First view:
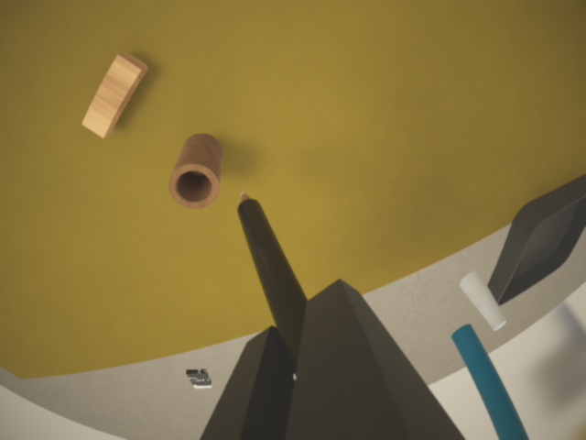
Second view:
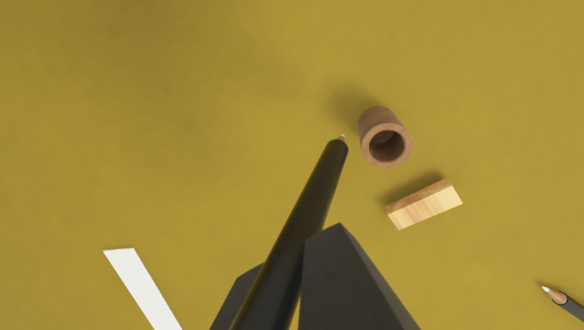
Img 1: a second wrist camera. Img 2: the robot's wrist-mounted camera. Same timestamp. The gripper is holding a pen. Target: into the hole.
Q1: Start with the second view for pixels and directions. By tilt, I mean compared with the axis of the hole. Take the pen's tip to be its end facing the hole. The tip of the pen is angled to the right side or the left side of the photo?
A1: It is angled to the right side.
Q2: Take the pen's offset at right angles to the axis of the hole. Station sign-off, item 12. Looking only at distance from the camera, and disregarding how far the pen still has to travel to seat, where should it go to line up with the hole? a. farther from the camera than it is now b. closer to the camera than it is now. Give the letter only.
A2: a
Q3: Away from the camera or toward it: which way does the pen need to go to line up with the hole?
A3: away
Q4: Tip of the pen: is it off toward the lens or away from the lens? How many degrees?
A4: Toward the lens, 2°
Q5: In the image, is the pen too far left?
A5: Yes
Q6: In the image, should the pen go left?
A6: No
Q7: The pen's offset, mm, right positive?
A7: -15 mm
